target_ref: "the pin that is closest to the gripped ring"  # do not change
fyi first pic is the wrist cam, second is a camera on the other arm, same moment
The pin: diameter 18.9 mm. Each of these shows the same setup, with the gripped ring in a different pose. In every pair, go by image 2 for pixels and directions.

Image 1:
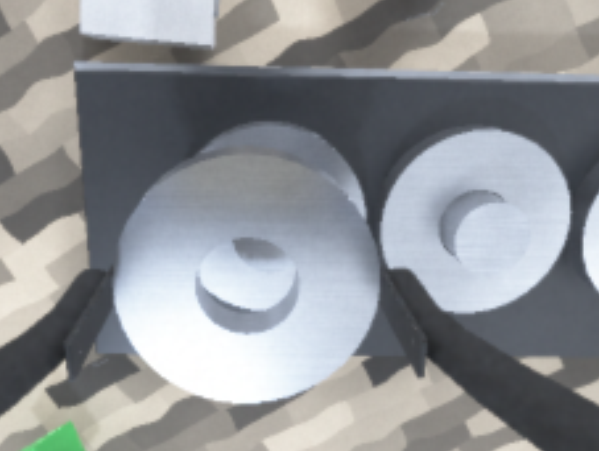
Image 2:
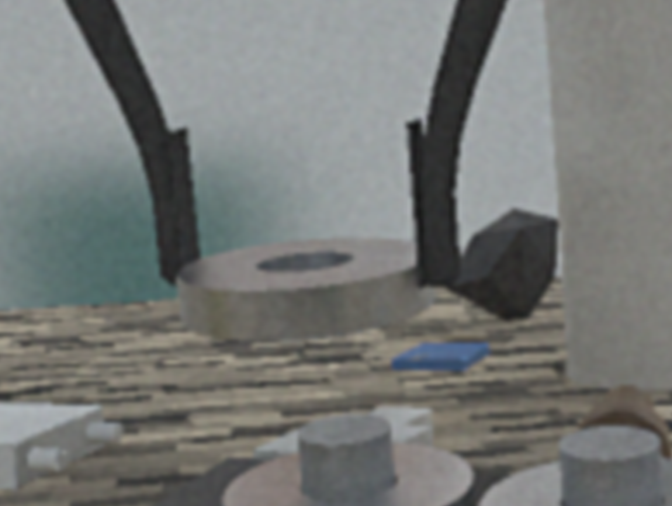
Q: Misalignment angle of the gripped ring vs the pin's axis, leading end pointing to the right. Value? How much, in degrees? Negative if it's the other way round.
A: 0
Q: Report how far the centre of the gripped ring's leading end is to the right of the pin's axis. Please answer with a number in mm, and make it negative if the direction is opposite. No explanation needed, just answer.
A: -4.9
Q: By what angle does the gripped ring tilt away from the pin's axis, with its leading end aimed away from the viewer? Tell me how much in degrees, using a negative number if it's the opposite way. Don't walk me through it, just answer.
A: 0
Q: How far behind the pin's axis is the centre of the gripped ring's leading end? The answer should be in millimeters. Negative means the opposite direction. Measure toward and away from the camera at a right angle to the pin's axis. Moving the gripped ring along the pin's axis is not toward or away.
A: +3.3
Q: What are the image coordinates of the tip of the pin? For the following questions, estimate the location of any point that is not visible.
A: (344, 428)
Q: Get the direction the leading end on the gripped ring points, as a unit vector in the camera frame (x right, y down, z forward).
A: [0.07, 0.99, 0.15]
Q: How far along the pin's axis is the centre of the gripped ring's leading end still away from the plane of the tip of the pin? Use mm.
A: 24.4 mm

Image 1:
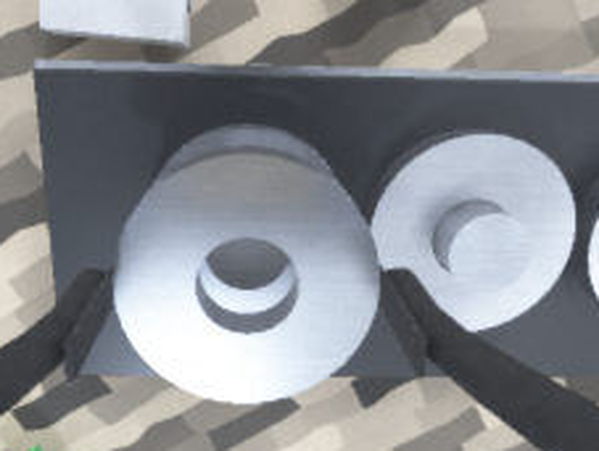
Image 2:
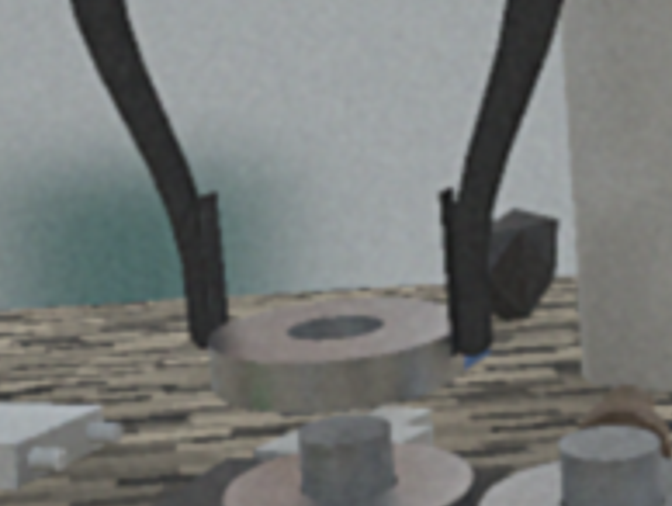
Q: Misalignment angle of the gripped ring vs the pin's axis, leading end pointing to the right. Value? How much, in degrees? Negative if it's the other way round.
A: 0
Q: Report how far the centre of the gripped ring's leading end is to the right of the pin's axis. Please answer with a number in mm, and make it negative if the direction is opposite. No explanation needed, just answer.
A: 0.0
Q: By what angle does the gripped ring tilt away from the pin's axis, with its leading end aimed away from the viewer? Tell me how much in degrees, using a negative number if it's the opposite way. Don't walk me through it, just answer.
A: 0
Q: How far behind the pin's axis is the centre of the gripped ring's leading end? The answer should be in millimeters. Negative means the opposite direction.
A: 0.0
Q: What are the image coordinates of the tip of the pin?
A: (344, 428)
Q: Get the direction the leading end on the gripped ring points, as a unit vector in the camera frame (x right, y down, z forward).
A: [0.07, 0.99, 0.15]
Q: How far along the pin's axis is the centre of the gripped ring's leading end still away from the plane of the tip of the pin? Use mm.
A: 11.2 mm
